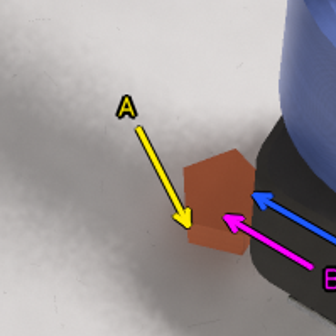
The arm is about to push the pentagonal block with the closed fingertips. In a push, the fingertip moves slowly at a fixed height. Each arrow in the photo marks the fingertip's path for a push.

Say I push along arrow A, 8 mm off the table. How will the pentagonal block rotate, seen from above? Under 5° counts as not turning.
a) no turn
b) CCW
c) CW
b
